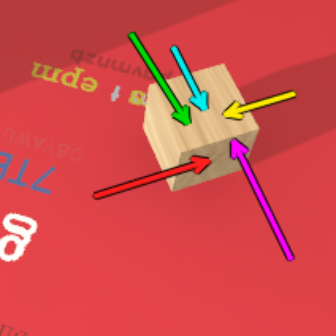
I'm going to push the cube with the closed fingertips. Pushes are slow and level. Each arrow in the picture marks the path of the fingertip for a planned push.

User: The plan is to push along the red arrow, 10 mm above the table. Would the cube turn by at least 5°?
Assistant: Yes.
